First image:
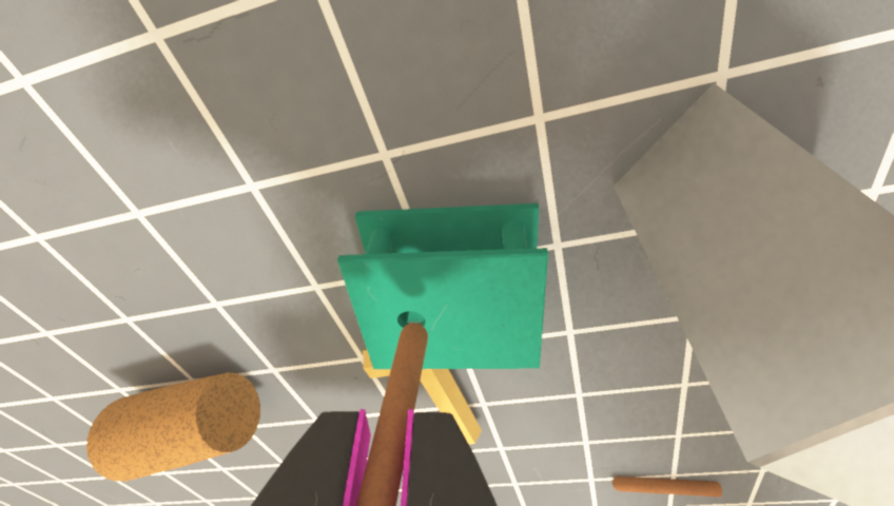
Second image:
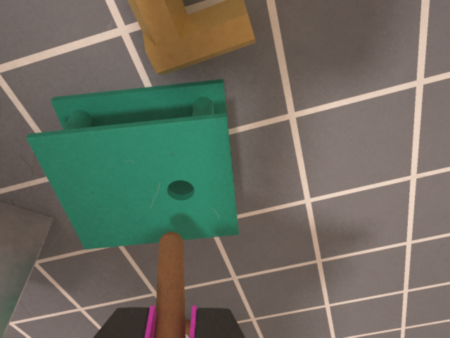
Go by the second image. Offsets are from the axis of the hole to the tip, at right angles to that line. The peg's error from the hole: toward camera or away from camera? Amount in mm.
Away from camera, 7 mm.
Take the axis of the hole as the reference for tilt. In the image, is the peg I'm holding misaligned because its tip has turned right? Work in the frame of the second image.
No
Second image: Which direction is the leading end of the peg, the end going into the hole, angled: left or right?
left
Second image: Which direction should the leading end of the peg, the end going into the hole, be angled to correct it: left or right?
right
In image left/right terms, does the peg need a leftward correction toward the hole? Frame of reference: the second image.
No
